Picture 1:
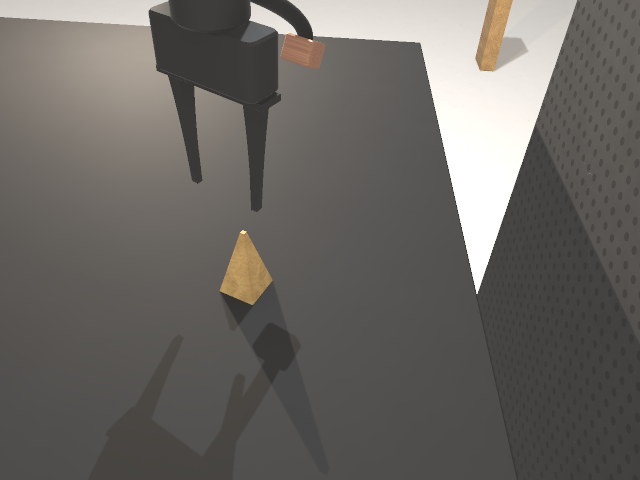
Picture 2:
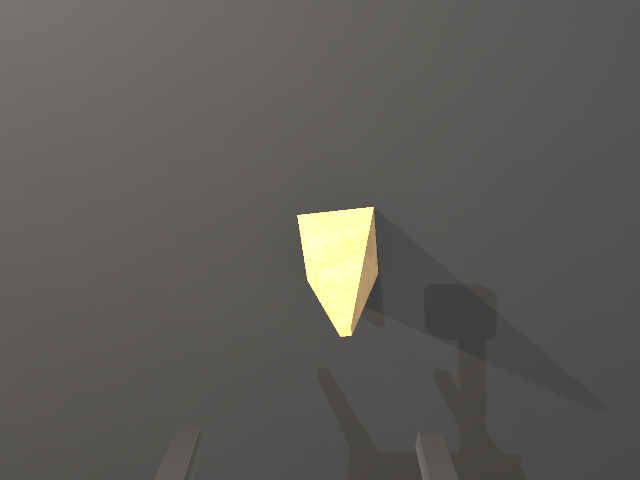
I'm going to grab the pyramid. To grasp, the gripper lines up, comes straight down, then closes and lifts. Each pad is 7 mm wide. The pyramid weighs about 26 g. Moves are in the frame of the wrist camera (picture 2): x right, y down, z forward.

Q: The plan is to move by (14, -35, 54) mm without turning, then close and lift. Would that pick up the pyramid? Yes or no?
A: Yes

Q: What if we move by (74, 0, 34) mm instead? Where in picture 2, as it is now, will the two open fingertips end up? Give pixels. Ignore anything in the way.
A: (425, 393) and (593, 395)
